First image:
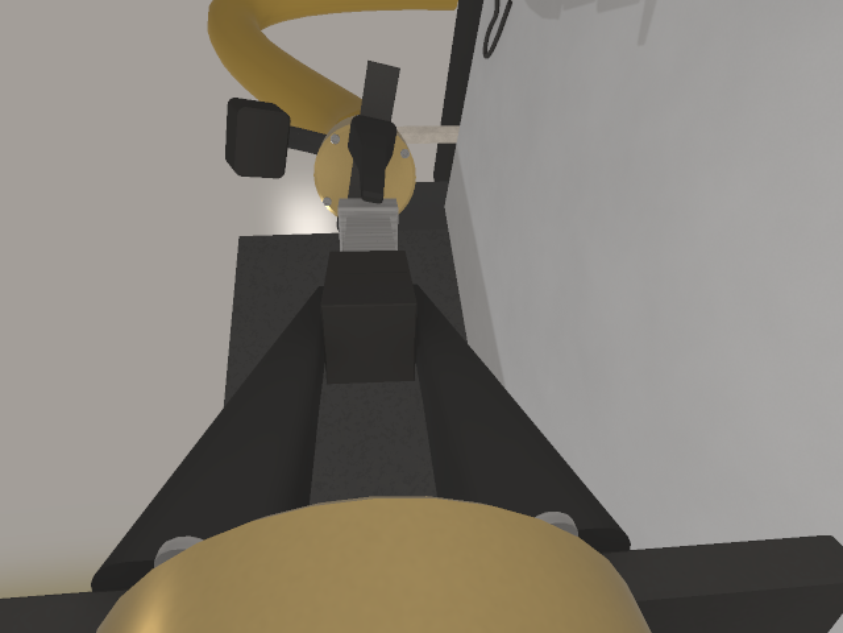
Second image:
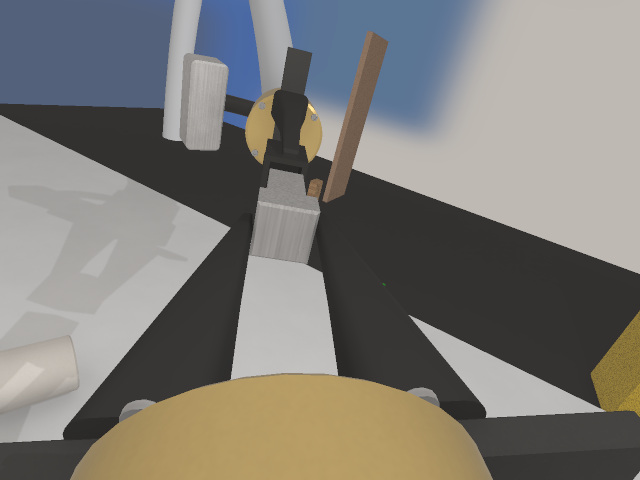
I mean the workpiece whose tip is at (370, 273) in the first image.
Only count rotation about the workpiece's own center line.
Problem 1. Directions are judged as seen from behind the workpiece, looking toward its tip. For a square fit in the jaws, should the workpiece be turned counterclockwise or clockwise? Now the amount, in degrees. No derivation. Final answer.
11 degrees counterclockwise
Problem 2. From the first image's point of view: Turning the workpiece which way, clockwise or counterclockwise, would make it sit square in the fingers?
Clockwise
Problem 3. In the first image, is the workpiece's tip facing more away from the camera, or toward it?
Toward
